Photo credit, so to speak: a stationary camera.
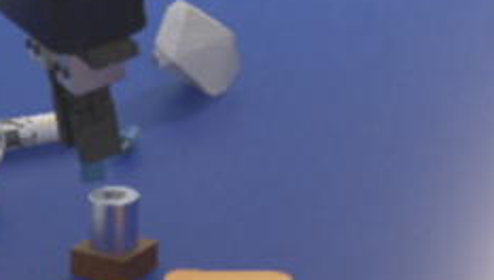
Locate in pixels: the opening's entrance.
x=113, y=194
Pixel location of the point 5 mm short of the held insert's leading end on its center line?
x=91, y=168
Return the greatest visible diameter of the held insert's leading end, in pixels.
25 px
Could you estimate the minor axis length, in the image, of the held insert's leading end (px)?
6 px
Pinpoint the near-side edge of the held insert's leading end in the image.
x=92, y=183
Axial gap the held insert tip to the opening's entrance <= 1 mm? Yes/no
Yes
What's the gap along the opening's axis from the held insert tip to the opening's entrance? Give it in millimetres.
1 mm
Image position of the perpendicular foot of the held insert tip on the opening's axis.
x=113, y=193
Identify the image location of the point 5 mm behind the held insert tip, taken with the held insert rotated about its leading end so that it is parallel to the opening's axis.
x=92, y=168
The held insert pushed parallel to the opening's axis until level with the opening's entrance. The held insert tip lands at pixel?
x=92, y=181
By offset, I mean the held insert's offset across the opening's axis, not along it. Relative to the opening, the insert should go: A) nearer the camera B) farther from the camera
A
